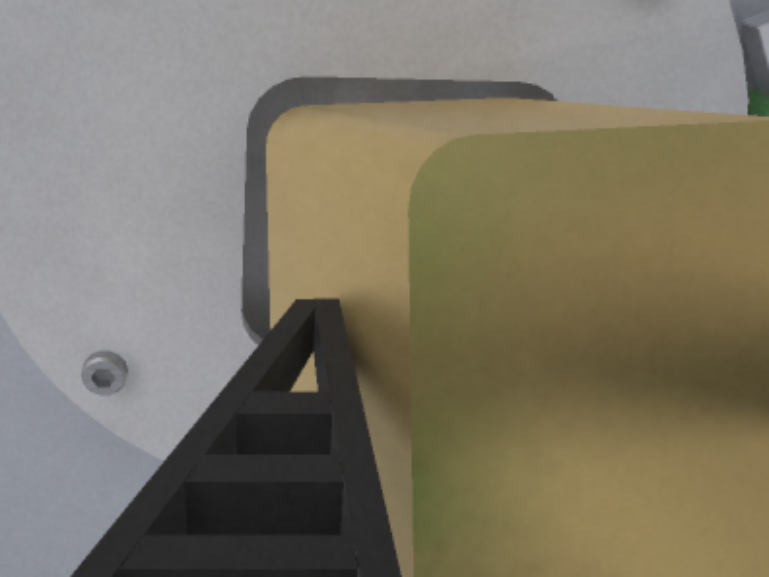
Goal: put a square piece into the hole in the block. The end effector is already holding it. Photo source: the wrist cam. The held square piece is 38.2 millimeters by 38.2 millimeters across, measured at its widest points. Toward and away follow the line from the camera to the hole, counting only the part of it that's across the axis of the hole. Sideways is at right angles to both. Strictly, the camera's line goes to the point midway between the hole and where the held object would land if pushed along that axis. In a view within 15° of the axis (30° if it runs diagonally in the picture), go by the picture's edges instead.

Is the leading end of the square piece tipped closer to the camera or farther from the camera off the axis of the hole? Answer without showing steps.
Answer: Farther
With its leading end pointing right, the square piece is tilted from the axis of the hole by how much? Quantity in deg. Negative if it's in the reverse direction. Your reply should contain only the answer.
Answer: -17
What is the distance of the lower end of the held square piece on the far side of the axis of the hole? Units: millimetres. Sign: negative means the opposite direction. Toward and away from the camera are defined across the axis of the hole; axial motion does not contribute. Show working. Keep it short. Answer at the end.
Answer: Leading end at x=411, y=247, hole at x=398, y=227
Gap along the axis ≈ 8.3 mm
Pushed straight in, it lands at x=399, y=219
Its miss has a component of 7.5 px closer to the camera
Scale that way ≈ 6.4 px/mm
Offset = 7.5 / 6.4 = 1.2 mm
So: -1.2
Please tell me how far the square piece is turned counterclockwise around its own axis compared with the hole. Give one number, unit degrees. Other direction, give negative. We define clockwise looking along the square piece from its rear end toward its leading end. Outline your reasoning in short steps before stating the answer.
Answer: Across its leading end, its midline runs from x=409, y=101 to x=413, y=391
Matched to the hole, that would run from x=412, y=101 to x=409, y=391
So it's rolled about 2° counterclockwise
So: +2
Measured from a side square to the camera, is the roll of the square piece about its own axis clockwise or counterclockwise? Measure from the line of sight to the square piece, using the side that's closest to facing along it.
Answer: Counterclockwise
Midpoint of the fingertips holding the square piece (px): x=556, y=320
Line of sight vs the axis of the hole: 29°
